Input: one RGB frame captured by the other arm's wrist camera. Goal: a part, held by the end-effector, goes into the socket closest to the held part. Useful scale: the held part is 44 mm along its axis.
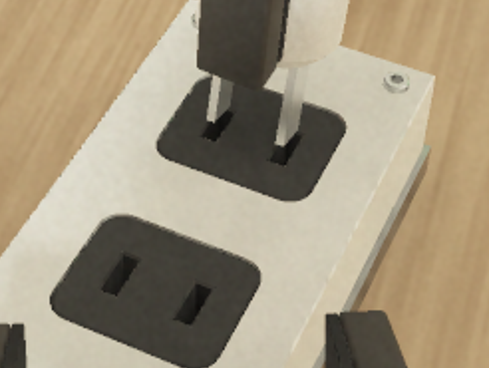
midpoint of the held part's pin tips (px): (251, 126)
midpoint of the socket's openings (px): (251, 134)
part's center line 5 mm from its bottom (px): (256, 101)
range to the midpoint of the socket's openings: 23.6 cm
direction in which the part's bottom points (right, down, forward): [-0.11, 0.85, 0.52]
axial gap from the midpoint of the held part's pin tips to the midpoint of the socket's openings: 2.1 mm
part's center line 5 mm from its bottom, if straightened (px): (252, 106)
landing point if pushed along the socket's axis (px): (251, 135)
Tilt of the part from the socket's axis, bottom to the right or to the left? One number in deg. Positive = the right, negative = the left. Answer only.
-6
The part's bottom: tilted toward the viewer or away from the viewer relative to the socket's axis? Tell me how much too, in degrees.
toward, 16°
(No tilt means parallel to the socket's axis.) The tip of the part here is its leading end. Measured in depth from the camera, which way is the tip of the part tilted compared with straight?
Toward the camera
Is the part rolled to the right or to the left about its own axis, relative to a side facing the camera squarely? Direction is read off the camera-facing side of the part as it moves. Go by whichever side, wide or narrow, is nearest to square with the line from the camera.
left
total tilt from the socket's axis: 17°
